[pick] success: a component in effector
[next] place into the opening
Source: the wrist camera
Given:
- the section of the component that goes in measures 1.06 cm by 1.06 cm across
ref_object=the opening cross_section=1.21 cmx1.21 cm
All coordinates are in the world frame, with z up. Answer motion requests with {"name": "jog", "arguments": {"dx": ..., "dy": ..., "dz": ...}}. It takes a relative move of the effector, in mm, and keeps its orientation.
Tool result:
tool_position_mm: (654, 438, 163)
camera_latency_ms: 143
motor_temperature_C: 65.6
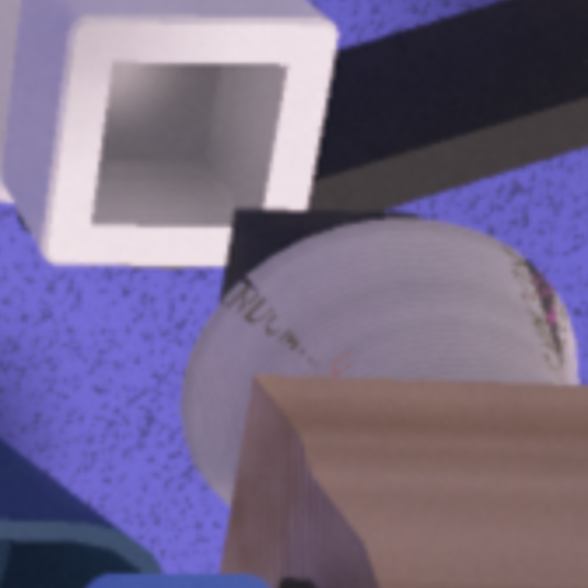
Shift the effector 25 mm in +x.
{"name": "jog", "arguments": {"dx": 25, "dy": 0, "dz": 0}}
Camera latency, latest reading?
143 ms
